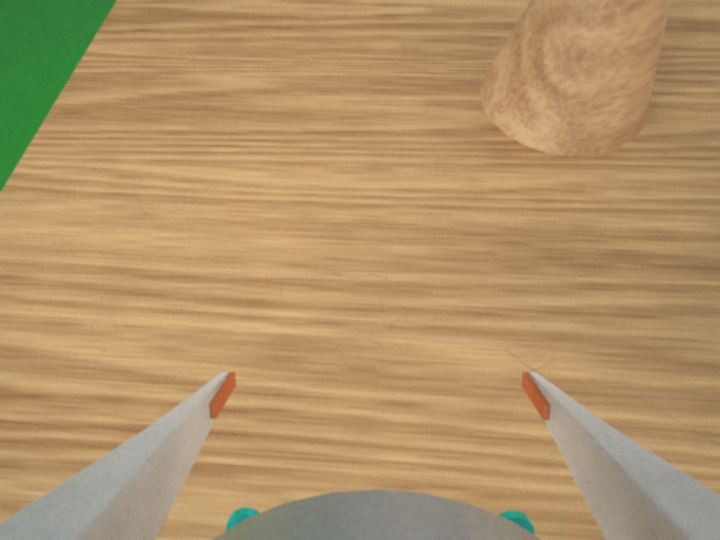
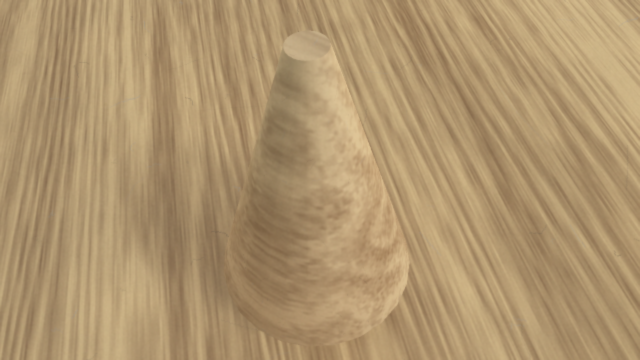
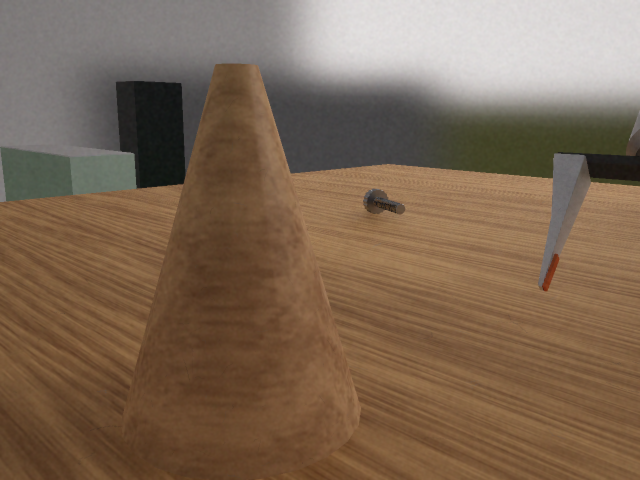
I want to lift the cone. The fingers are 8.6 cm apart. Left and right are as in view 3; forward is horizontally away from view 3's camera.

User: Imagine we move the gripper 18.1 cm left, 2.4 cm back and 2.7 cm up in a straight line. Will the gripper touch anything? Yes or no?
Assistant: Yes
